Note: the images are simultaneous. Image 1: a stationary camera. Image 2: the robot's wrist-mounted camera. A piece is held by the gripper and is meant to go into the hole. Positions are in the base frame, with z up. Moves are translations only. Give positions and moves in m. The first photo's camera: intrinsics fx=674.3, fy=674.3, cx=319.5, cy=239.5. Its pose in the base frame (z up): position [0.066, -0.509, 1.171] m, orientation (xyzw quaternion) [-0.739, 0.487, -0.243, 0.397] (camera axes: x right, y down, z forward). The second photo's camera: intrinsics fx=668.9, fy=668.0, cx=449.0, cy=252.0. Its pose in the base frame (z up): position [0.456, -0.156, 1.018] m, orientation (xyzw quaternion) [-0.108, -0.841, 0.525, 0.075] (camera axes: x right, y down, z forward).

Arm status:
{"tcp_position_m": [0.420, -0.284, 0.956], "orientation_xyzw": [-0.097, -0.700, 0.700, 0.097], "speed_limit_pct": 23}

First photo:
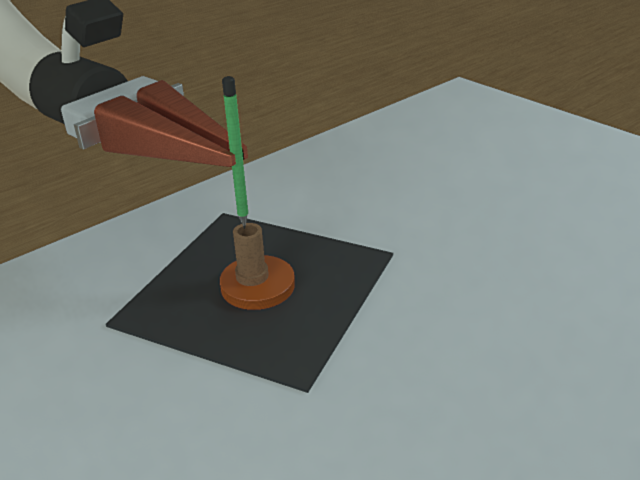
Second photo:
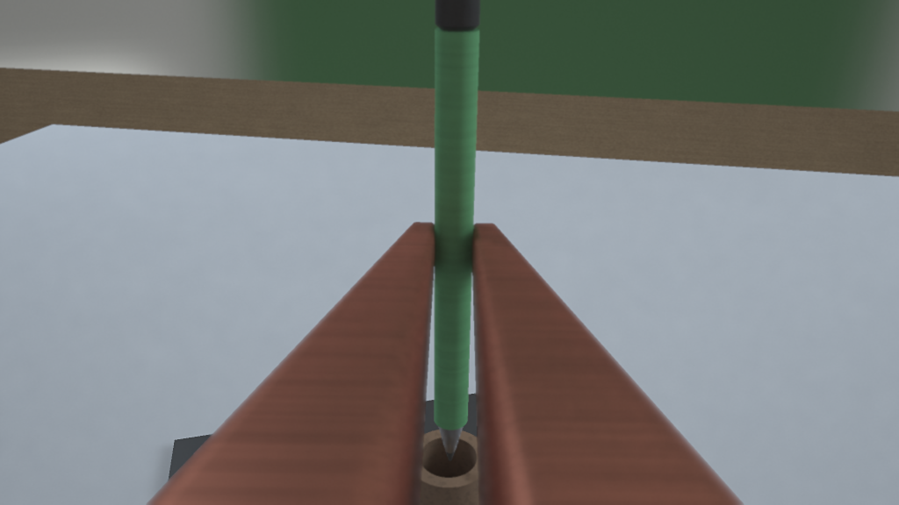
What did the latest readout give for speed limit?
23%

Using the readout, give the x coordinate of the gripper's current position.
0.420

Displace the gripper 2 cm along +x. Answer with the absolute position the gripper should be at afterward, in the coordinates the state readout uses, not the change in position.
[0.440, -0.284, 0.956]
